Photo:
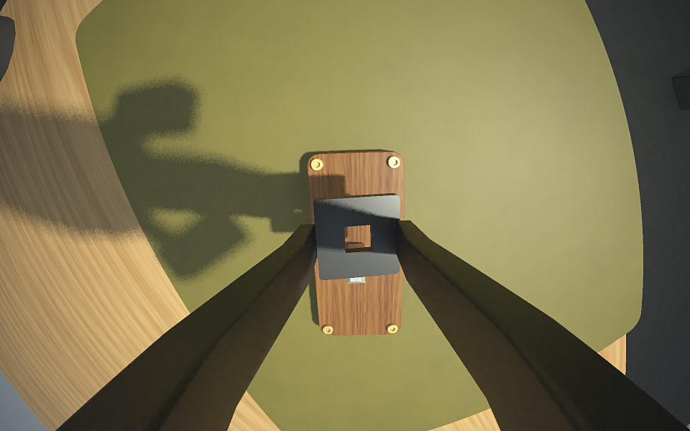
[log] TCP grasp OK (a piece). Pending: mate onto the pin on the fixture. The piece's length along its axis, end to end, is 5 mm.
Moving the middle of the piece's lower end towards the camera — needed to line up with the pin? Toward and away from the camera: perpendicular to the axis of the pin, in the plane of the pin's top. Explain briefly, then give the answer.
Leading end at (357, 235), pin at (355, 276)
Gap along the axis ≈ 6.9 mm
Pushed straight on, it lands at (357, 230)
Its miss has a component of 46.1 px towards the camera
Scale that way ≈ 2.07 px/mm
Offset = 46.1 / 2.07 = 22.3 mm
So: no
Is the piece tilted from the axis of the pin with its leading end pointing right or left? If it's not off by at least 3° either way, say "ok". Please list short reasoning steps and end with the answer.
Leading end at (357, 235)
10 mm back along its center line: (360, 243)
If it were straight, that would be at (356, 243)
The difference has a component of 3.7 px right
At about 2.58 px/mm, that's 3.7 / 2.58 = 1.4 mm
Its tail end leans asin(1.4 / 10) = 8° that way, so its leading end points left
So: left
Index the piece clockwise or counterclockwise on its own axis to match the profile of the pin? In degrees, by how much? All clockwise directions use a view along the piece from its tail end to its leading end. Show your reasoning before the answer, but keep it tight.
Across its leading end, its midline runs from (316, 238) to (397, 232)
Matched to the pin, that would run from (316, 238) to (397, 232)
So it's rolled about 0°
So: 0°
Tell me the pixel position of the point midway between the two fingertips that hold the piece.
(356, 239)
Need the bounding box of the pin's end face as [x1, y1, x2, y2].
[349, 271, 361, 281]
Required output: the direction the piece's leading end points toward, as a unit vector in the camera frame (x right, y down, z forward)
[-0.09, -0.25, 0.96]
